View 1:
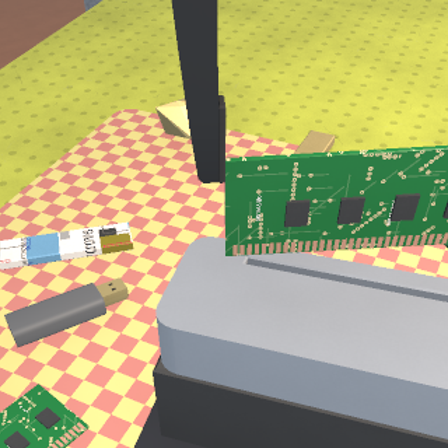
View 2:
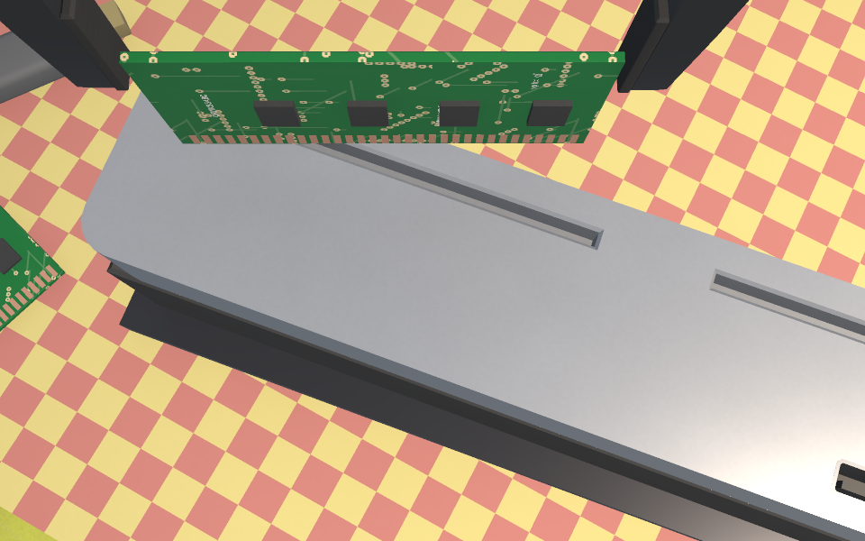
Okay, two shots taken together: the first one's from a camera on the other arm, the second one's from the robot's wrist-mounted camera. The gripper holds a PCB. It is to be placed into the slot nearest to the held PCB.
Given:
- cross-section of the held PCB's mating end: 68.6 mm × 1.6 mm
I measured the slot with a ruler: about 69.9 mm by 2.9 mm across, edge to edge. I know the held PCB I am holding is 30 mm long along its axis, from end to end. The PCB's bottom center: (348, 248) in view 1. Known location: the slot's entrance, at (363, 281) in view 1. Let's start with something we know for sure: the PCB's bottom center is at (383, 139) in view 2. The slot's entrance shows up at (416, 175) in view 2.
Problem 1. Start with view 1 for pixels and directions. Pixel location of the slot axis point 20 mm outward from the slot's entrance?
(377, 225)

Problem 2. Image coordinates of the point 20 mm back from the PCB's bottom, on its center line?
(360, 187)

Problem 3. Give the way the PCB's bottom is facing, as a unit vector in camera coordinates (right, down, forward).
[0.04, 0.64, 0.76]

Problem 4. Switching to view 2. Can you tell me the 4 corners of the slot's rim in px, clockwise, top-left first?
(243, 107), (599, 231), (594, 245), (237, 120)

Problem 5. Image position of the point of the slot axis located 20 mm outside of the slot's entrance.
(416, 131)

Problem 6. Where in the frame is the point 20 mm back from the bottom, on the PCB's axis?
(377, 88)

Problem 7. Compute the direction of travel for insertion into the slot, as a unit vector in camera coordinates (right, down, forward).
[-0.02, 0.23, 0.97]

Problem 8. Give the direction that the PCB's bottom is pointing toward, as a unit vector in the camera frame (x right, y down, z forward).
[-0.01, 0.21, 0.98]

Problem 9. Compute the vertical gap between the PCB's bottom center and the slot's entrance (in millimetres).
10.5

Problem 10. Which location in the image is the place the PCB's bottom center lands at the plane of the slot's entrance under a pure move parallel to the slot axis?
(385, 161)

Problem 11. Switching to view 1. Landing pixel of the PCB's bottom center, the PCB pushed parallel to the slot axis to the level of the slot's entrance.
(342, 276)

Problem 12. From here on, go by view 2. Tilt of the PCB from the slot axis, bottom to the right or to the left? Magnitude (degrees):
1° right

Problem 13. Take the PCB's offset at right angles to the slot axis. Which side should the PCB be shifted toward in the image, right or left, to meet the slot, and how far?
Right, 5.5 mm

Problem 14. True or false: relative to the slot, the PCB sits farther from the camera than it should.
True

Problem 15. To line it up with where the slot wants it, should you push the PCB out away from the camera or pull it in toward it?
Pull in

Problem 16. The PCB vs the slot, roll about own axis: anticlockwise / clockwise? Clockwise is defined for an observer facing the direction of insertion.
Anticlockwise

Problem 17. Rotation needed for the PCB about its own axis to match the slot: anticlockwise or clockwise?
Clockwise

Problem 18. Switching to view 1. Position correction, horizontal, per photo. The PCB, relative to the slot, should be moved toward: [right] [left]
Right

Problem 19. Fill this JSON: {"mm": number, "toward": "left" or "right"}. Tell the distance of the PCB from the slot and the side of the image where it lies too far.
{"mm": 6.2, "toward": "left"}
